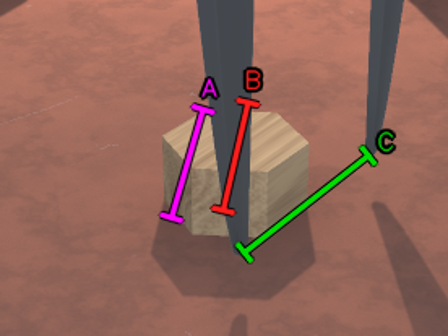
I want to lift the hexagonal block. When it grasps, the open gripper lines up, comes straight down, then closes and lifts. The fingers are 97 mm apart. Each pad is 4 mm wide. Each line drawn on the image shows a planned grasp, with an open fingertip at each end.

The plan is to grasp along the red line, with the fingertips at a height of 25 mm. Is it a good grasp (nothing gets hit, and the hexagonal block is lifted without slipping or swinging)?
Yes.
